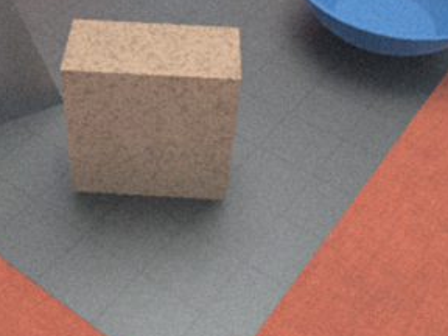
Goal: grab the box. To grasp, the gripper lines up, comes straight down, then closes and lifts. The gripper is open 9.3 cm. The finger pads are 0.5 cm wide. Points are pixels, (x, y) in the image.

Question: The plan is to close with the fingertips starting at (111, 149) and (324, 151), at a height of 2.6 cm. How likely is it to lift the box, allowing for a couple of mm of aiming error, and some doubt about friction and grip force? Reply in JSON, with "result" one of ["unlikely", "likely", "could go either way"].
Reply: {"result": "unlikely"}
